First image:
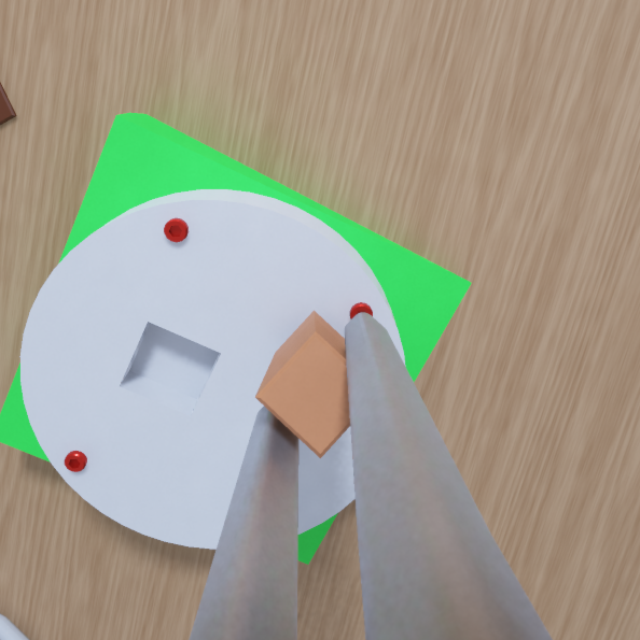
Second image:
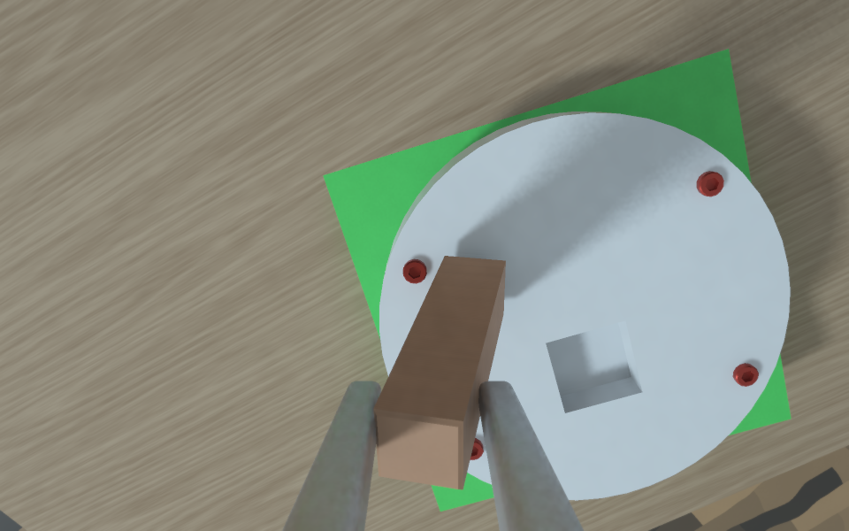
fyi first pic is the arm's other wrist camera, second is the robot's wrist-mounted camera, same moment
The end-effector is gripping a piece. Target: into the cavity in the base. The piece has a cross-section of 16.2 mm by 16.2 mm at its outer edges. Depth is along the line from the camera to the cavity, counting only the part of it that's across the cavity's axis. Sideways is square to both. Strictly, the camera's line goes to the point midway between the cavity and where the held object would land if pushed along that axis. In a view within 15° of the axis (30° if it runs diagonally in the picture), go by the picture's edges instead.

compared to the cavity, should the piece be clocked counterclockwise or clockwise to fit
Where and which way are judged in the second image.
counterclockwise
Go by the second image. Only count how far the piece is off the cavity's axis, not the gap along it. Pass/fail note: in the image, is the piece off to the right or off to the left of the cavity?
Off to the left
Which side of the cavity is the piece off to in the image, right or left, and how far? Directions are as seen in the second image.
Left, 19.5 mm
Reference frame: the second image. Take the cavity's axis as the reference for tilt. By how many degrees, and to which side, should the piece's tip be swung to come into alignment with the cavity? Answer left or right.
17.2 degrees, left
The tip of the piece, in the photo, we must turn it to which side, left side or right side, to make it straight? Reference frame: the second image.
left
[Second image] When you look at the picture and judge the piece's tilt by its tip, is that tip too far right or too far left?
The tip is too far right.
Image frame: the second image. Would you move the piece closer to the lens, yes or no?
No
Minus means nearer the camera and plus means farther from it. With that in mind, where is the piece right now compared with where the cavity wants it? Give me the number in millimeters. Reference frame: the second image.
-39.0 mm
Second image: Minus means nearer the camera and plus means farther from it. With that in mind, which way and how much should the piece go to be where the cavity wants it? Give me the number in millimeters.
+39.0 mm
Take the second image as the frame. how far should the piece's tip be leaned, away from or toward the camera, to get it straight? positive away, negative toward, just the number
+4.7°
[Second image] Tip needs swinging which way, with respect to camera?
Away from the camera.
